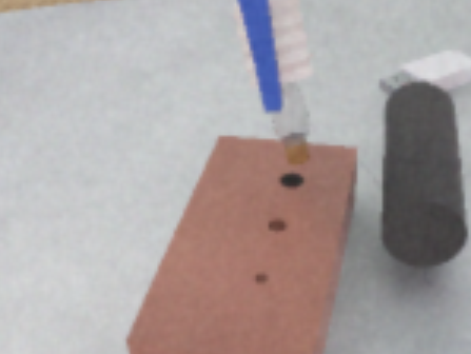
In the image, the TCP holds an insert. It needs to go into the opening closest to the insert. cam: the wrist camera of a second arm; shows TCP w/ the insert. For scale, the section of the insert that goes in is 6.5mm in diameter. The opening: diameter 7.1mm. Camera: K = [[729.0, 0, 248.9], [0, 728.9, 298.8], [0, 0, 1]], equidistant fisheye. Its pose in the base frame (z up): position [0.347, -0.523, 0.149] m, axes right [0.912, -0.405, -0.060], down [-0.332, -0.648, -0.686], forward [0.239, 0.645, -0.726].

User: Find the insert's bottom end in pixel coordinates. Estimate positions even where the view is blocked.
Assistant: (298, 162)

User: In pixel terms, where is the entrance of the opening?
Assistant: (291, 180)

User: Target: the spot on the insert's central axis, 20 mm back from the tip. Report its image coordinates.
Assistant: (285, 95)

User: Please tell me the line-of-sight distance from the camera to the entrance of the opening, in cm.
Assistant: 21.3 cm

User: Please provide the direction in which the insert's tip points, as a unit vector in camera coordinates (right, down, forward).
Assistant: [0.21, 0.87, 0.45]

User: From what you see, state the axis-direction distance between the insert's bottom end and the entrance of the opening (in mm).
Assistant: 6.5

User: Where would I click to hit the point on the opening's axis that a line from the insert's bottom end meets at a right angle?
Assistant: (291, 162)

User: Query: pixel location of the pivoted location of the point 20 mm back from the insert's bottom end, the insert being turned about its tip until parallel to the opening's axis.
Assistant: (297, 102)

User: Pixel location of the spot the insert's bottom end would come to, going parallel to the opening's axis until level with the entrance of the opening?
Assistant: (299, 180)

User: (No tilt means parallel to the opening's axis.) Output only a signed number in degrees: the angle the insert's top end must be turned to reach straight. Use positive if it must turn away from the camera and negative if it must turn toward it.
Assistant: -19

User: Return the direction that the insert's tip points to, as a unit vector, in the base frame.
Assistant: [0.01, -0.36, -0.93]

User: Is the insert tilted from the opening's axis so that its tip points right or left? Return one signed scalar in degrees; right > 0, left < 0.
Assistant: 10

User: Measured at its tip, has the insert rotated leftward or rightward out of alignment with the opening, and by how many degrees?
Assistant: Rightward, 10°

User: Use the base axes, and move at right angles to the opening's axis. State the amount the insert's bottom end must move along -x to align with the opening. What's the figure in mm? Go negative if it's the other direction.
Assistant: 1.9

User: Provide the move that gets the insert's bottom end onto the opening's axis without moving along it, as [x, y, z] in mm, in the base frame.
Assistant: [-1.9, 1.0, 0.0]

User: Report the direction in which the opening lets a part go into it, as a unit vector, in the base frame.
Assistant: [0.00, 0.00, -1.00]
